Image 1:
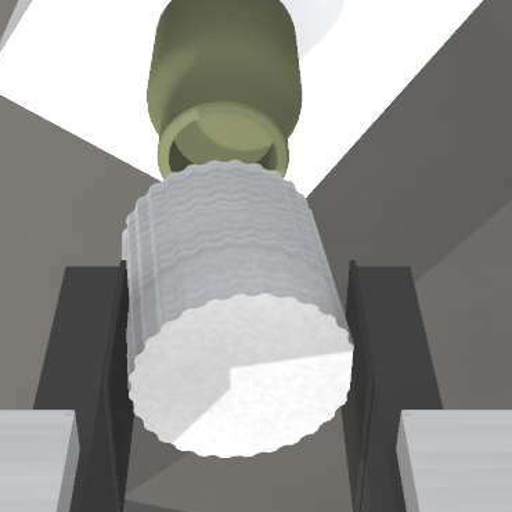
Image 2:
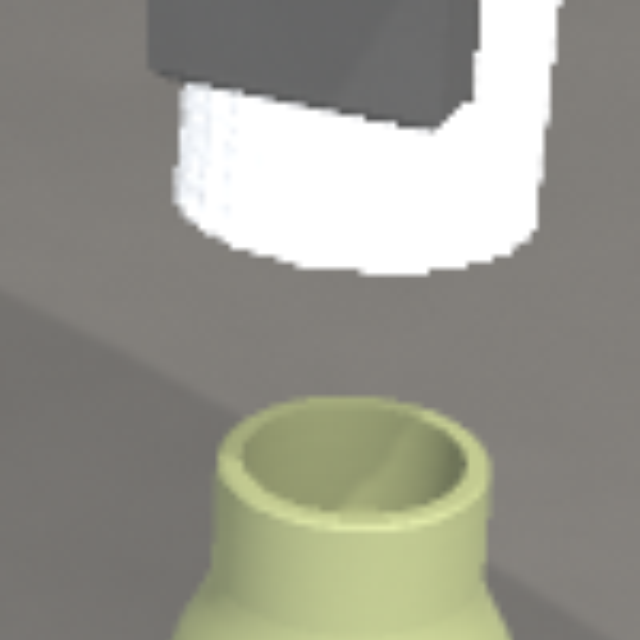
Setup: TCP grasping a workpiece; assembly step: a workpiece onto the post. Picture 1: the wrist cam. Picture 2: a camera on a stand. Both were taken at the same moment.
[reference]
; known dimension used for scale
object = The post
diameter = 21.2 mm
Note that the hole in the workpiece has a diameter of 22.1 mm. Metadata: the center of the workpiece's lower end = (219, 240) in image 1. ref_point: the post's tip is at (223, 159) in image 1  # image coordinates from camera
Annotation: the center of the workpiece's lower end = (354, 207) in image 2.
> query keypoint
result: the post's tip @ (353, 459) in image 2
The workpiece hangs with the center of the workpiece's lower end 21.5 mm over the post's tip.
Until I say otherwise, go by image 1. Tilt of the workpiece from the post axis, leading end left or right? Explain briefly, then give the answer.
Leading end at (219, 240)
20 mm back along its center line: (237, 340)
If it were straight, that would be at (216, 342)
The difference has a component of 20.5 px right
At about 8.1 px/mm, that's 20.5 / 8.1 = 2.5 mm
Its tail end leans asin(2.5 / 20) = 7° that way, so its leading end points left
=> Left
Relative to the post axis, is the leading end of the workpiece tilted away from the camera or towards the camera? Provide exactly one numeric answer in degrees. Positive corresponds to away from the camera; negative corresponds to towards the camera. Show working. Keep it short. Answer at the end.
Leading end at (219, 240)
20 mm back along its center line: (237, 340)
If it were straight, that would be at (216, 342)
The difference has a component of 1.1 px towards the camera
At about 5.85 px/mm, that's 1.1 / 5.85 = 0.2 mm
Its tail end leans asin(0.2 / 20) = 1° that way, so its leading end points away from the camera
=> +1
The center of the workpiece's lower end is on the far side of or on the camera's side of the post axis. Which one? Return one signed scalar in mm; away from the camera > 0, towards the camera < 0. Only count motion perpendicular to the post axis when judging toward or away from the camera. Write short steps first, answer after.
Image 1: leading end at (219, 240), post at (223, 159)
Image 2: leading end at (354, 207), post at (353, 459)
Let g be the gap along the axis, d the offset away from image 1's camera, and s the offset to the right in image 1
s ≈ -0.3 mm
In image 1 it looks 11.3 mm out along the axis: 0.56 g + 0.83 d = 11.3
In image 2 it looks 18.8 mm out along the axis: 0.88 g - 0.18 d + 0.45 s = 18.8
Solving: g = 21.4 mm, d = -0.8 mm
=> -0.8
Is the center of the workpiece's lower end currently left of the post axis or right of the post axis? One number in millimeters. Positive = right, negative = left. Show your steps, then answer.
Leading end at (219, 240), post at (223, 159)
Gap along the axis ≈ 21.5 mm
Pushed straight on, it lands at (221, 154)
Its miss has a component of 1.7 px left
Scale that way ≈ 6.27 px/mm
Offset = 1.7 / 6.27 = 0.3 mm
=> -0.3
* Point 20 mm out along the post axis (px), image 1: (221, 239)
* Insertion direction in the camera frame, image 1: [0.00, -0.55, 0.84]
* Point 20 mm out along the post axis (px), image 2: (367, 226)
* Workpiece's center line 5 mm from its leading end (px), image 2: (360, 145)
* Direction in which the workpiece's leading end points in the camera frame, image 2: [-0.06, 0.88, 0.46]
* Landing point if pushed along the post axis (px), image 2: (340, 457)
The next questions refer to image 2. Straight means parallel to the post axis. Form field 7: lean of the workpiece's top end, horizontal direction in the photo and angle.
Right, 2°
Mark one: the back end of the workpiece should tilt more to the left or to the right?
left
